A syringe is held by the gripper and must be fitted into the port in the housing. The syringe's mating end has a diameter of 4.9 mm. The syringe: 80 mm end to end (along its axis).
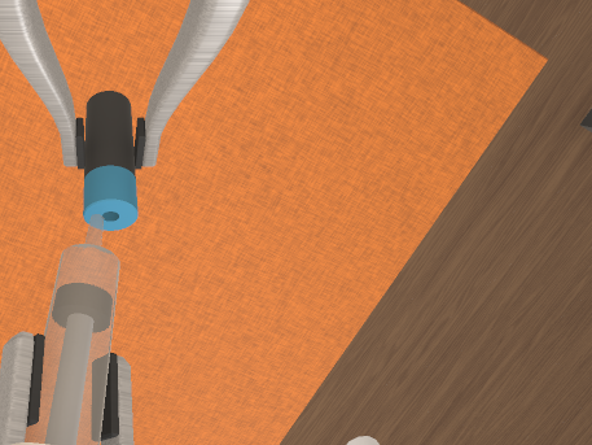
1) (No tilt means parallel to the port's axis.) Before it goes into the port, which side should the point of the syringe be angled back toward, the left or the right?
It should be angled back toward the left.
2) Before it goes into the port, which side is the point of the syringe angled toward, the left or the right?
It's angled toward the right.
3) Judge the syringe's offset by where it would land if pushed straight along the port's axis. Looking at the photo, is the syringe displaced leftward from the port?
Yes
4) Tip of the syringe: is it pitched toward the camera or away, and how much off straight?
Away, 4°
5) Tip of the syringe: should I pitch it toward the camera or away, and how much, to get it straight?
Toward, 4°
